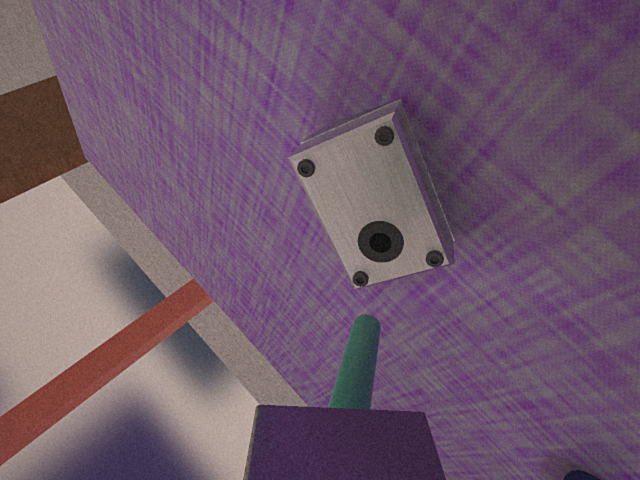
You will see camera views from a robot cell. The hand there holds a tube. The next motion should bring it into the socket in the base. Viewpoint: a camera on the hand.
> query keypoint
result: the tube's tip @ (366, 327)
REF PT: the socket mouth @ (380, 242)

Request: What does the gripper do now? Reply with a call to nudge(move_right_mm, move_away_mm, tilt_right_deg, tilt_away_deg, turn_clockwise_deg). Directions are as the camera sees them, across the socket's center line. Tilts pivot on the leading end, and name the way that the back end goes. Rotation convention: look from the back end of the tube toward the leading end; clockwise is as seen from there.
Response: nudge(-2.0, -3.5, 0, 17, 0)
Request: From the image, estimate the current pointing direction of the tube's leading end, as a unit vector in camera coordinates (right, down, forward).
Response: [0.19, -0.19, 0.96]
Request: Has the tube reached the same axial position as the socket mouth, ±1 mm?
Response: no
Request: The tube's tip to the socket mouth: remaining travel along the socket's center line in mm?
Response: 43.3 mm
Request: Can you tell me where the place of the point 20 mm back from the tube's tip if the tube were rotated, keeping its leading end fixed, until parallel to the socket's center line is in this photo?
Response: (354, 381)
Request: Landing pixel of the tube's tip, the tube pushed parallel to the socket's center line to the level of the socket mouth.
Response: (383, 252)
